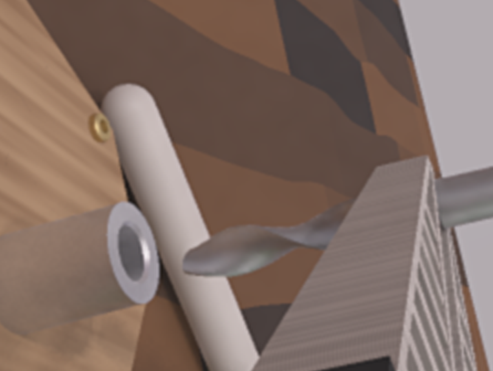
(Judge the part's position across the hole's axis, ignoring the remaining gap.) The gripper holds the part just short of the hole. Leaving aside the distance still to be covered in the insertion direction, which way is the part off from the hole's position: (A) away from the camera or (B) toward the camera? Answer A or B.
A
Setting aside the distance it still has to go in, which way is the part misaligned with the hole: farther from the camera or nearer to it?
Farther
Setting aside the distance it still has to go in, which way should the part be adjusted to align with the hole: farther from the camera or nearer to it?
Nearer
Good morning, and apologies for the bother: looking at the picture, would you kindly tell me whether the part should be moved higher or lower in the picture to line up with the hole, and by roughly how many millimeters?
Higher, by 4 mm
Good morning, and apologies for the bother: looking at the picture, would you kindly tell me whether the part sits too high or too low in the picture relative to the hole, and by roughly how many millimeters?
Too low, by 4 mm
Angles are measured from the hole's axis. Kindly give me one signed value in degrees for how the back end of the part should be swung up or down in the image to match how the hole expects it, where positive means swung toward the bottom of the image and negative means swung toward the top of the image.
-1.8°
